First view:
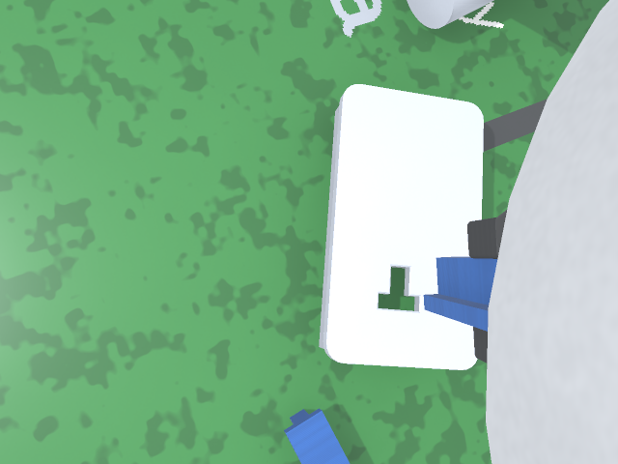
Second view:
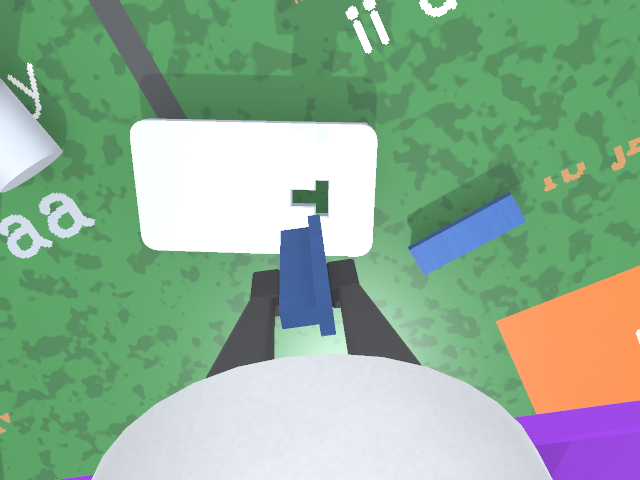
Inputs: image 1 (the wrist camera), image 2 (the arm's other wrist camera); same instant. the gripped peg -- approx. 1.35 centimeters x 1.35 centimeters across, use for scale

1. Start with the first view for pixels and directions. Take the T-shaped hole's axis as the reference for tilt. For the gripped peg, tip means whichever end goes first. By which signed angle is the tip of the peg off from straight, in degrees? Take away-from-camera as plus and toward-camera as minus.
+7°

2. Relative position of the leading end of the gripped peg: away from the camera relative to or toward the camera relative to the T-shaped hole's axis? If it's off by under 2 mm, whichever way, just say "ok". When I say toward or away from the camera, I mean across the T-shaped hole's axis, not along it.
ok

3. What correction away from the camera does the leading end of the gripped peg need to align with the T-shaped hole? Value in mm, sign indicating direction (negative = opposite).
1.6

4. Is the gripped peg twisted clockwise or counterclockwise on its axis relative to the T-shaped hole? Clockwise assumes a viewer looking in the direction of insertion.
Counterclockwise
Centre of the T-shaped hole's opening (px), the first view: (400, 288)
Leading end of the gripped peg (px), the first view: (447, 282)
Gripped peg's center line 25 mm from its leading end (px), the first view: (489, 289)
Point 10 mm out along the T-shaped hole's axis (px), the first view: (412, 286)
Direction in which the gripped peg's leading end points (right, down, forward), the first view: [-0.09, 0.04, 0.99]
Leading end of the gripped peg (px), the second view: (302, 235)
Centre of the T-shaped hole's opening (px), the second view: (309, 198)
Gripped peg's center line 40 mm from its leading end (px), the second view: (306, 303)
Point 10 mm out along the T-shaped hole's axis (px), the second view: (307, 206)
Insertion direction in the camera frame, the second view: [0.05, -0.36, 0.93]
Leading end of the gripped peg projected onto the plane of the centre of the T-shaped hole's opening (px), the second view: (309, 202)
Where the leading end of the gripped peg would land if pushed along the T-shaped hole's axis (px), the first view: (395, 287)
